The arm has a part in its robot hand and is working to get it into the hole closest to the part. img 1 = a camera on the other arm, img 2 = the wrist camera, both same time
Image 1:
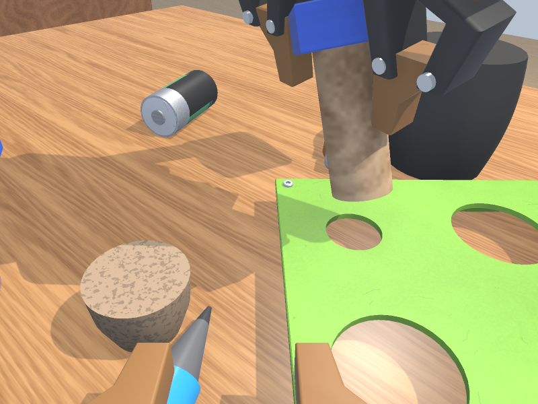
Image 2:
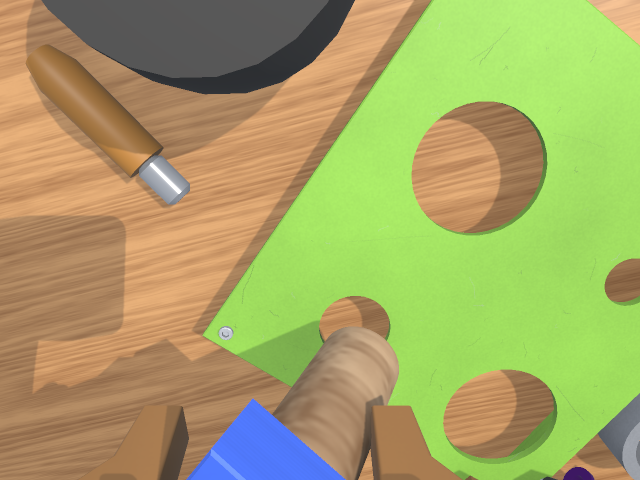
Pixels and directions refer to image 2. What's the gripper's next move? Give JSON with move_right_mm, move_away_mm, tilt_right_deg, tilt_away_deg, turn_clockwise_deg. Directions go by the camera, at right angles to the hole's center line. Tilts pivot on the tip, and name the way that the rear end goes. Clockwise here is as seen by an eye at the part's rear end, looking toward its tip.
{"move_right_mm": 0.0, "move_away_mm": -0.1, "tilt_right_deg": 21, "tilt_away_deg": 3, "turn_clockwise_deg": 0}
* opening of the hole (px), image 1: (353, 230)
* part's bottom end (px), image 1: (361, 190)
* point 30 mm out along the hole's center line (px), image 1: (367, 164)
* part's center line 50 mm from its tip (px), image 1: (345, 44)
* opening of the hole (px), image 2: (354, 328)
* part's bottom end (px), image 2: (359, 362)
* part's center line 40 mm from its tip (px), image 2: (301, 468)
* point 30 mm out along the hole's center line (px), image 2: (362, 387)
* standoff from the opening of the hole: 19.0 mm
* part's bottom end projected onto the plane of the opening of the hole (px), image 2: (354, 328)
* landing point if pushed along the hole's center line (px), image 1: (353, 231)
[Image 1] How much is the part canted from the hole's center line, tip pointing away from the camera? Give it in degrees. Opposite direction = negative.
-13
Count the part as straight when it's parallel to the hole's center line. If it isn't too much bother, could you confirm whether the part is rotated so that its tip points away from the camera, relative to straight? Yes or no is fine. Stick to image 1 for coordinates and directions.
No
